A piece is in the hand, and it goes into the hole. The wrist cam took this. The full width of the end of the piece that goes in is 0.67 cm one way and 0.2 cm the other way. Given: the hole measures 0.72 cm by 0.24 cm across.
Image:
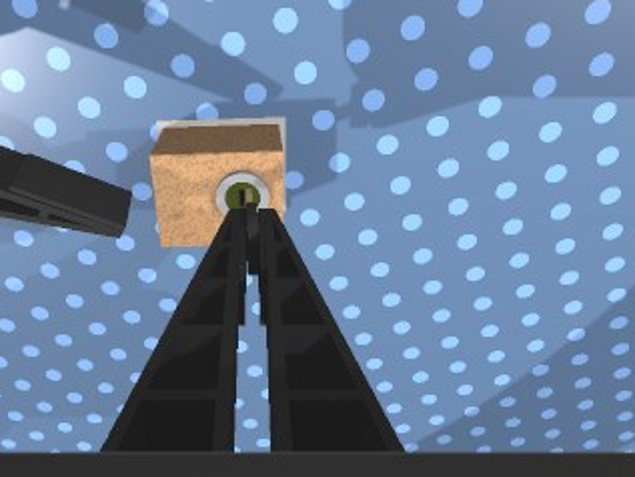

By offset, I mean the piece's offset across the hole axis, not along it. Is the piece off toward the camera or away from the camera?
toward the camera

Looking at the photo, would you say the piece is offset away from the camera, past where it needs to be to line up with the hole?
No

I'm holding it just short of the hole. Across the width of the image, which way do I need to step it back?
To the left.

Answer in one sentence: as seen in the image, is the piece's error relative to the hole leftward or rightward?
Its error is rightward.

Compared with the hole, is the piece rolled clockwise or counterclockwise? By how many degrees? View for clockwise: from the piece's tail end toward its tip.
Can't tell exactly from this view: probably between 16 degrees clockwise and 11 degrees counterclockwise. I'd look again from closer, or from another side.
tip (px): (248,190)
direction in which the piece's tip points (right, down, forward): [-0.04, -0.48, 0.88]
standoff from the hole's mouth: 4 mm
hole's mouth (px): (242,198)
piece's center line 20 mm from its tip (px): (250,219)

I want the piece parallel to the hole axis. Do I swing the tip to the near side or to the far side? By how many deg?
far side, 3 degrees
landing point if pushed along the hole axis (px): (248,185)
